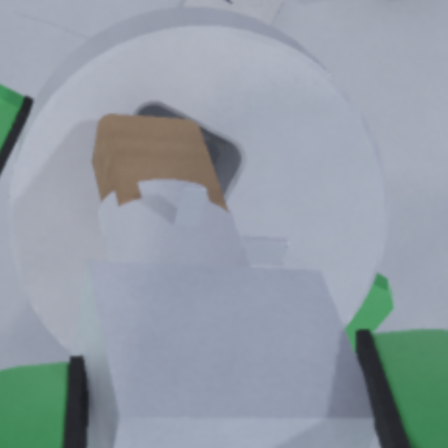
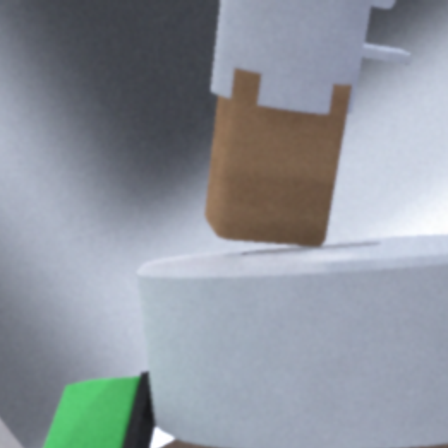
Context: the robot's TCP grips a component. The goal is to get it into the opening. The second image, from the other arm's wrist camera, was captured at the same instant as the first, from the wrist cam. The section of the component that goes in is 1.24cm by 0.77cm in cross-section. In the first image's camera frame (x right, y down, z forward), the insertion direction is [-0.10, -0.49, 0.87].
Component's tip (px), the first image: (145, 143)
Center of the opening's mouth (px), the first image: (179, 160)
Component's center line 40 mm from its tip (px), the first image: (210, 367)
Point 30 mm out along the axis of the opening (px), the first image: (202, 236)
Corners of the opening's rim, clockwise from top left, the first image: (145, 98), (248, 152), (212, 218), (111, 168)
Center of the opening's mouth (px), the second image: (311, 247)
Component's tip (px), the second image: (264, 233)
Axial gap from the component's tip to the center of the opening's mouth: 2.0 mm
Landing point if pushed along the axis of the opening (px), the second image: (266, 251)
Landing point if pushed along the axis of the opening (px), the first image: (144, 139)
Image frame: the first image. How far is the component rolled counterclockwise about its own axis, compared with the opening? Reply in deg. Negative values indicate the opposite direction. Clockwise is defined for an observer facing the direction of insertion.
+19.2
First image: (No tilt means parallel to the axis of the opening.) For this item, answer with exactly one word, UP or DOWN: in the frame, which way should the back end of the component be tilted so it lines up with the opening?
UP
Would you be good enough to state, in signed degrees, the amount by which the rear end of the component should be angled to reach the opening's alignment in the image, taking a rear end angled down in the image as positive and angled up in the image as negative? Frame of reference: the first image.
-19.0°
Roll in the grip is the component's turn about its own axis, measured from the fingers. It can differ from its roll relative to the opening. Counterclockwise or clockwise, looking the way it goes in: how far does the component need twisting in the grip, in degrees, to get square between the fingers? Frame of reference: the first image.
counterclockwise, 15.1 degrees
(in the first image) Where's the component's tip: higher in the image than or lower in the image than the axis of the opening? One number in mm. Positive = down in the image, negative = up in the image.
-2.7
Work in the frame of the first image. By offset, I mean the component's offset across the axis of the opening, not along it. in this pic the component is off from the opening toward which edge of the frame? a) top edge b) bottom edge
a
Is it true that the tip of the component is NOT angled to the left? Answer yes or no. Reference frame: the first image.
no
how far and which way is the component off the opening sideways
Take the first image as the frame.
4.3 mm left
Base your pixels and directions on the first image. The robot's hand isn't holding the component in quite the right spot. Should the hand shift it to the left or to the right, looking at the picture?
It should shift it to the right.
